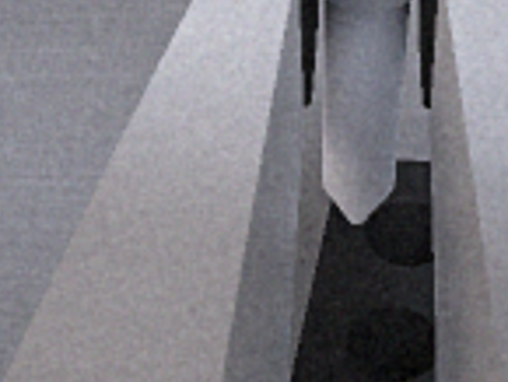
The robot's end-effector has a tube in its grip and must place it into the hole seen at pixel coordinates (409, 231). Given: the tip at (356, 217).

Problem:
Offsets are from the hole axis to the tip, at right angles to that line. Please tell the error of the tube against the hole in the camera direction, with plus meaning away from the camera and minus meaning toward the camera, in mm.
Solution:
-6.0 mm
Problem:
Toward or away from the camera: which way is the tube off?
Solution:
Toward the camera
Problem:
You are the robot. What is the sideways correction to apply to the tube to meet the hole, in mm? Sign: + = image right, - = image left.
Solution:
+7.3 mm
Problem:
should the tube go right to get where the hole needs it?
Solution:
yes
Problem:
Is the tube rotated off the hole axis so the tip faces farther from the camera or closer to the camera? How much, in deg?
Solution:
1° farther
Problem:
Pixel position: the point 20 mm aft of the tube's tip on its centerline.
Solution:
(361, 114)
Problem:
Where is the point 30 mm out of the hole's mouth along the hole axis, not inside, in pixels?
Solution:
(419, 82)
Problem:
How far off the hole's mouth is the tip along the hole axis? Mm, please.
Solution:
10.4 mm
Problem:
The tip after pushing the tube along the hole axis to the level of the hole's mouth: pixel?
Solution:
(356, 262)
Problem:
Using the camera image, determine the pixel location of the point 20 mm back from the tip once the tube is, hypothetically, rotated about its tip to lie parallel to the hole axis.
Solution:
(357, 112)
